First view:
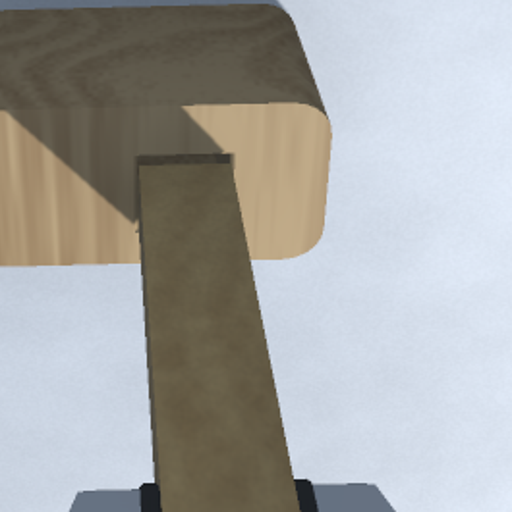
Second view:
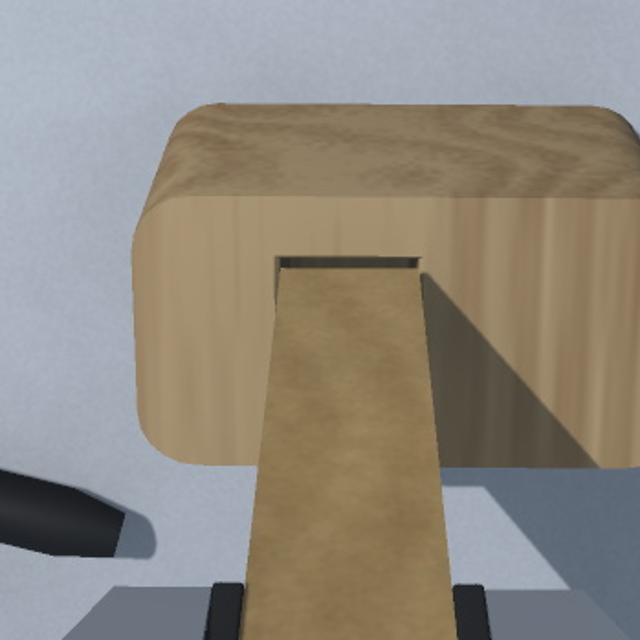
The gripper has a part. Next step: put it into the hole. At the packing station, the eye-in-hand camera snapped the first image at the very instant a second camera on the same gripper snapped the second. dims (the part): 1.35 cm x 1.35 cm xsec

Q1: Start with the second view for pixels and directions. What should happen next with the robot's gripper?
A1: It's lined up and straight, so guide it straight in.
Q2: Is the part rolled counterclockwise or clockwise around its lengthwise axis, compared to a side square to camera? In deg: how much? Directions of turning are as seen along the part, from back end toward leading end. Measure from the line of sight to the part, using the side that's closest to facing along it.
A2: 0°
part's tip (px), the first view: (184, 200)
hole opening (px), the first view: (183, 193)
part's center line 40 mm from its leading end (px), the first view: (218, 475)
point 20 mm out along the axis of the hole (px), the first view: (198, 307)
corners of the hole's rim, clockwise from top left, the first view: (137, 158), (231, 155), (228, 227), (138, 229)
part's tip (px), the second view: (349, 331)
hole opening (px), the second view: (348, 324)
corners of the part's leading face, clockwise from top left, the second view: (280, 268), (419, 269), (416, 392), (281, 391)
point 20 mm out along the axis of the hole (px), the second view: (347, 444)
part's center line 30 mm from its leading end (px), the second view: (348, 533)
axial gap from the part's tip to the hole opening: 0.14 cm
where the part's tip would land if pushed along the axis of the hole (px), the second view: (349, 323)
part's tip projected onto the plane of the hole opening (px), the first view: (183, 193)
